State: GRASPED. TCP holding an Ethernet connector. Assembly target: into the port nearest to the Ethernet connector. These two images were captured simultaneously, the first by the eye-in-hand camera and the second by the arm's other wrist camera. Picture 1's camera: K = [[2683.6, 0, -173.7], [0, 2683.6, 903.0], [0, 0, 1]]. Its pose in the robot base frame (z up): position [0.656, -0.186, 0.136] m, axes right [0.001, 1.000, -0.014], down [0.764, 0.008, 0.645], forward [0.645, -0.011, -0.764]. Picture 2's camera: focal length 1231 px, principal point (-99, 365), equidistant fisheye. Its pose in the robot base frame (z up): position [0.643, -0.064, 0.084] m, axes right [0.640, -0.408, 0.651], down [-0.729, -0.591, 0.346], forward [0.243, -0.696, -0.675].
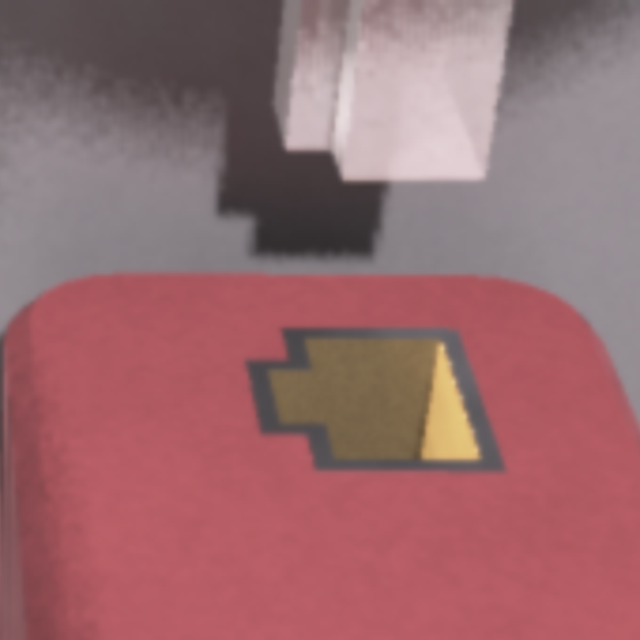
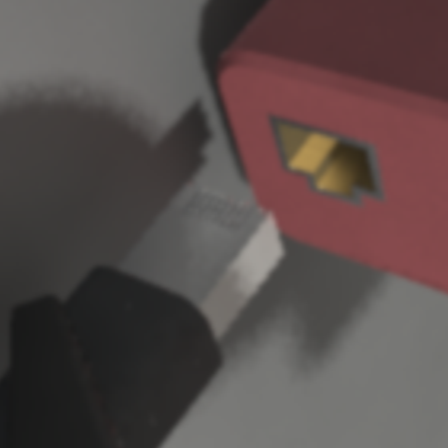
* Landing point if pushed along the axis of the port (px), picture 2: (288, 148)
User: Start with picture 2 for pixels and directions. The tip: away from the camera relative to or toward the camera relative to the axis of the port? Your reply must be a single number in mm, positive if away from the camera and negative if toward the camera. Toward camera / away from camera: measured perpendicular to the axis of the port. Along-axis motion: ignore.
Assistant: 3.5
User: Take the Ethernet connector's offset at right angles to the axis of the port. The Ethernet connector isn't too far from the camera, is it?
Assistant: Yes, it is.
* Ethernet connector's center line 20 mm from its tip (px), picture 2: (132, 348)
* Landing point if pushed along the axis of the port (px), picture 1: (363, 344)
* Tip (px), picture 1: (393, 130)
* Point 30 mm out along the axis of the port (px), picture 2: (178, 352)
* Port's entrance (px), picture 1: (389, 397)
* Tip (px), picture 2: (235, 216)
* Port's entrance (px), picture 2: (326, 157)
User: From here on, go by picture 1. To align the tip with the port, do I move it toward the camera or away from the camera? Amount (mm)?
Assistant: Toward, 5.2 mm
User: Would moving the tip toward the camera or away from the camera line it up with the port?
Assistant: Toward
